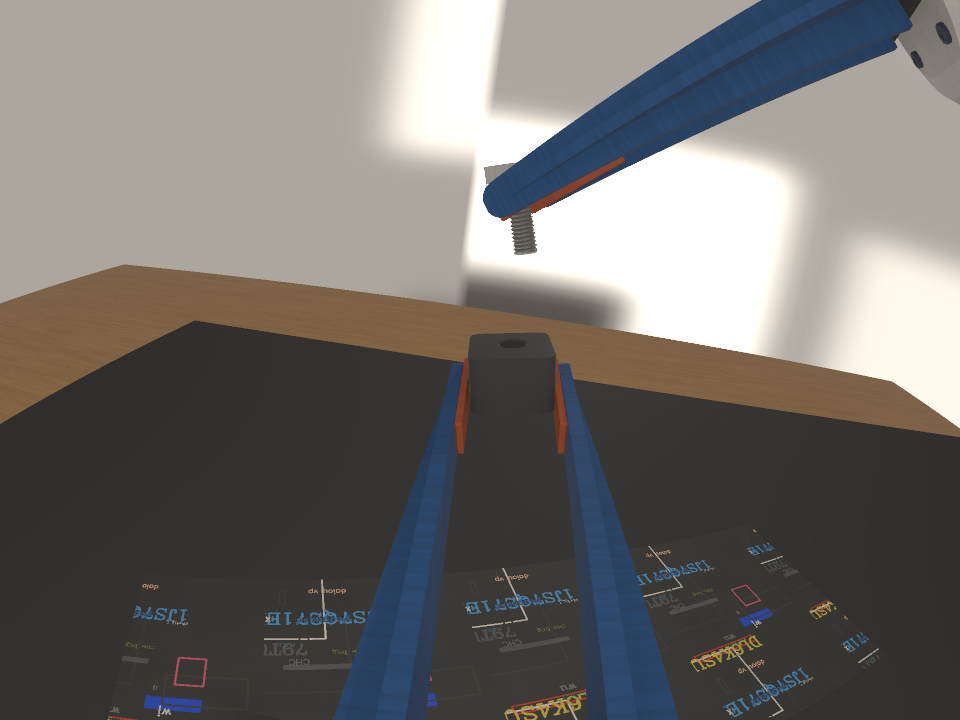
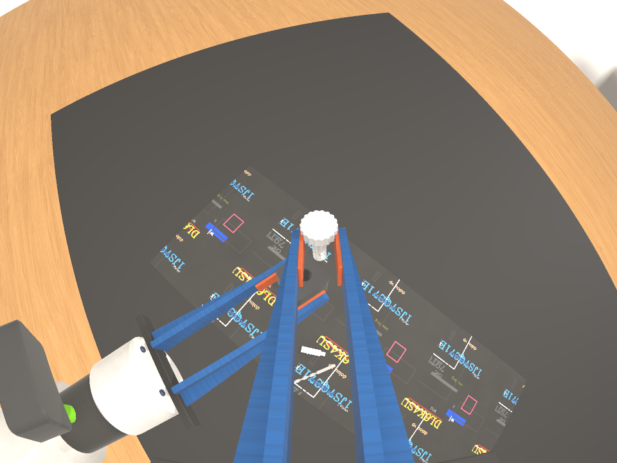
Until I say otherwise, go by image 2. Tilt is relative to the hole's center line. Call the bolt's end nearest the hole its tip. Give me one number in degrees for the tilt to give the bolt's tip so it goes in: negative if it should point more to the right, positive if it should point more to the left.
+4°
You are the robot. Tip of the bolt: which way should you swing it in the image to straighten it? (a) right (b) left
b
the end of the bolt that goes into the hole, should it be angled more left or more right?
left
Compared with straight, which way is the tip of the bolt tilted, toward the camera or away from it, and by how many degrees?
Toward the camera, 5°
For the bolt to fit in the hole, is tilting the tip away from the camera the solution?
Yes
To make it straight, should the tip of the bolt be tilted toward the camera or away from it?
The tip should be tilted 5° away from the camera.
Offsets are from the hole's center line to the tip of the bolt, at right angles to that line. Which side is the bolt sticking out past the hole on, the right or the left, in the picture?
right
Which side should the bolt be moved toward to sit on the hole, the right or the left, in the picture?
left
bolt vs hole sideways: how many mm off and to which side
8.2 mm, right
